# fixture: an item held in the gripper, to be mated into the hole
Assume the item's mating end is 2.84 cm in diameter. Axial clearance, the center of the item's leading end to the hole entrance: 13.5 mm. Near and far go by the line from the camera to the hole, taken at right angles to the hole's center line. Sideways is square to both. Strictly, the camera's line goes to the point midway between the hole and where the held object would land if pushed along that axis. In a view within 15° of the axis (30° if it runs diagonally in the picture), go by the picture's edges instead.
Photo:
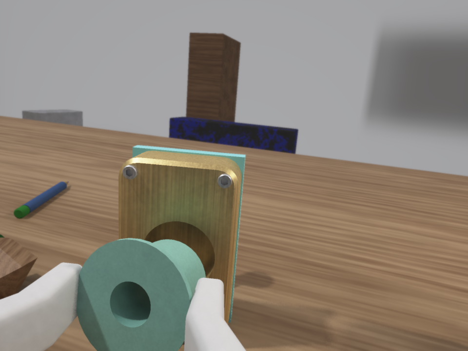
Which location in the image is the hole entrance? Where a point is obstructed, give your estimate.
(177, 256)

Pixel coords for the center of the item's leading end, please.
(169, 278)

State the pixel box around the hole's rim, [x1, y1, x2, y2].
[141, 221, 214, 289]

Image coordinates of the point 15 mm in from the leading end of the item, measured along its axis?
(148, 292)

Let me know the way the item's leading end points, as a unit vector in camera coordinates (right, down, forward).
[0.26, -0.02, 0.96]

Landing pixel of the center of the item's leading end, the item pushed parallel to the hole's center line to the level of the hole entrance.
(178, 260)

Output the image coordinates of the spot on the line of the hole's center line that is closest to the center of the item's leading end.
(169, 273)

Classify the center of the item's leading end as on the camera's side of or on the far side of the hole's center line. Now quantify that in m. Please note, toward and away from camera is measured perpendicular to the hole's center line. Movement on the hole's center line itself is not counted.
0.0017 m to the far side

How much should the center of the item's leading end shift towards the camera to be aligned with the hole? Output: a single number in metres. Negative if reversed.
0.0017

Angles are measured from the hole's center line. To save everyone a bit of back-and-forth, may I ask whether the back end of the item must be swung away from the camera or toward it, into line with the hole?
Away

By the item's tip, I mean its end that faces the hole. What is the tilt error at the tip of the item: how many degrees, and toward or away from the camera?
6° away from the camera

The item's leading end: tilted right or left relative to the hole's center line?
Right
